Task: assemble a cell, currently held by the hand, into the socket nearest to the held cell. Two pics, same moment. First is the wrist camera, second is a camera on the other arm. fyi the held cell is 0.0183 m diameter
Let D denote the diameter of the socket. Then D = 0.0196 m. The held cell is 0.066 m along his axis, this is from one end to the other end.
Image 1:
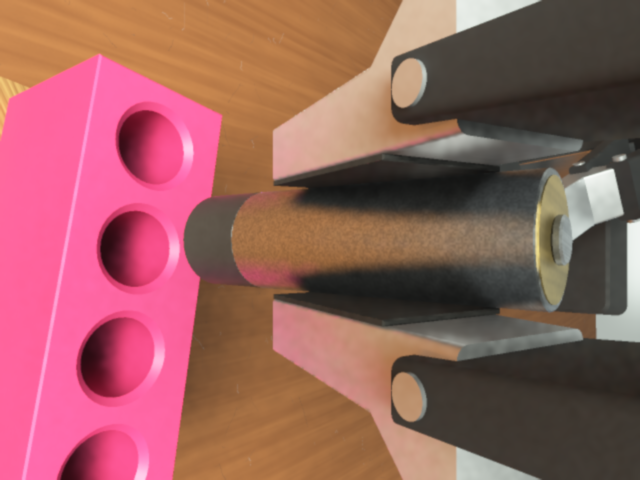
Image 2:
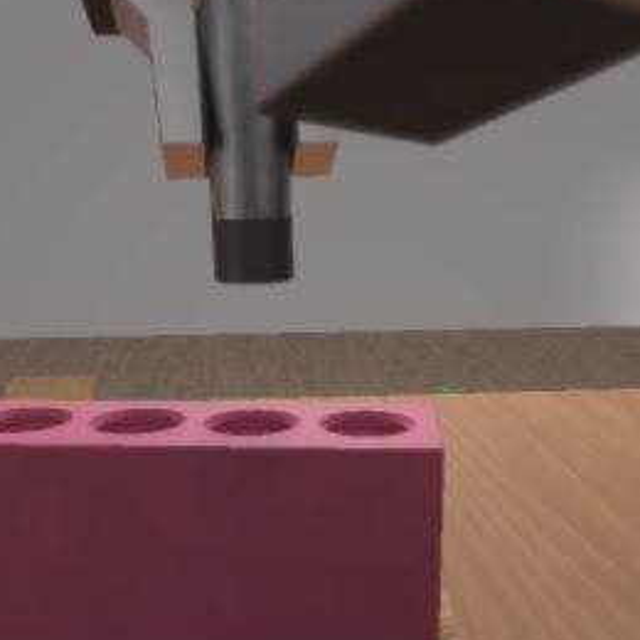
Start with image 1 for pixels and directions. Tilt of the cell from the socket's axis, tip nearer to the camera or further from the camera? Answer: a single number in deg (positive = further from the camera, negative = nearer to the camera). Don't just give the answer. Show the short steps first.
Tip at [218, 240]
50 mm back along its center line: [444, 240]
If it were straight, that would be at [444, 234]
The difference has a component of 0.7 px nearer to the camera
At about 2.83 px/mm, that's 0.7 / 2.83 = 0.2 mm
Its rear end leans asin(0.2 / 50) = 0° that way
=> 0
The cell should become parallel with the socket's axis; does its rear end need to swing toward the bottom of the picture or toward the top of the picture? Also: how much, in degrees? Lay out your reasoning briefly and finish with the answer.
Tip at [218, 240]
50 mm back along its center line: [444, 240]
If it were straight, that would be at [444, 234]
The difference has a component of 5.8 px toward the bottom of the picture
At about 6.86 px/mm, that's 5.8 / 6.86 = 0.8 mm
Its rear end leans asin(0.8 / 50) = 1° that way, so its tip points toward the top of the picture
=> up, 1 degree
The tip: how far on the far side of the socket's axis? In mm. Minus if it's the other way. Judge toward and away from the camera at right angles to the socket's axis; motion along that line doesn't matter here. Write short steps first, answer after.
Image 1: tip at [218, 240], socket at [141, 248]
Image 2: tip at [254, 280], socket at [251, 421]
Let g be the gap along the axis, d the offset away from image 1's camera, and s the offset downward in image 1
s ≈ -1.7 mm
In image 1 it looks 15.3 mm out along the axis: 0.53 g + 0.85 d + 0.01 s = 15.3
In image 2 it looks 32.5 mm out along the axis: 0.96 g - 0.27 d - 0.01 s = 32.5
Solving: g = 33.1 mm, d = -2.6 mm
=> -2.6
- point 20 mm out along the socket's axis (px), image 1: [190, 248]
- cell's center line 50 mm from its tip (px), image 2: [244, 47]
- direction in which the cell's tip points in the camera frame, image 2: [0.02, 0.96, 0.26]
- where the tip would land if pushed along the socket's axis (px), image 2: [258, 418]
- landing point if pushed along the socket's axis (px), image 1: [131, 242]
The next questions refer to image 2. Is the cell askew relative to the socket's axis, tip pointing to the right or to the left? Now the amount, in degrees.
right, 1 degree
